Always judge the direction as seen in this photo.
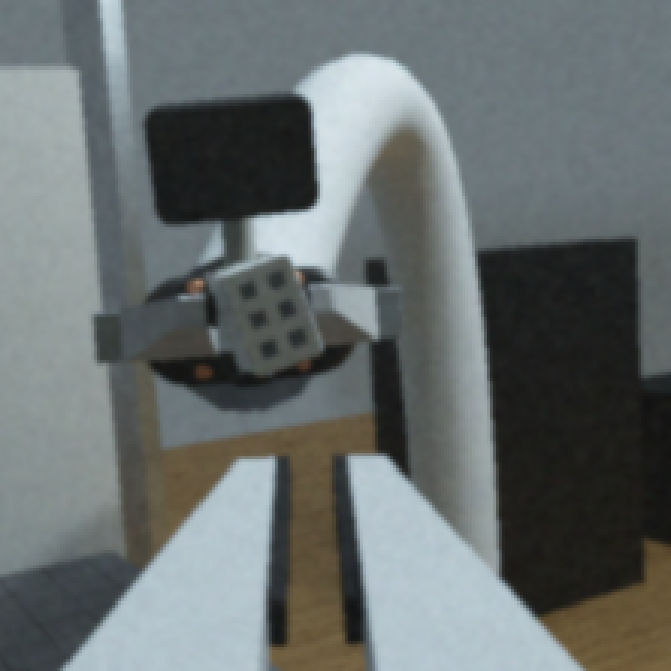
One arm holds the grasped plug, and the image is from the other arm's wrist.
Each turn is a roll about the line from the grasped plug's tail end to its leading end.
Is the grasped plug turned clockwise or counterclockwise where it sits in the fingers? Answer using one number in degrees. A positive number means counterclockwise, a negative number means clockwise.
15
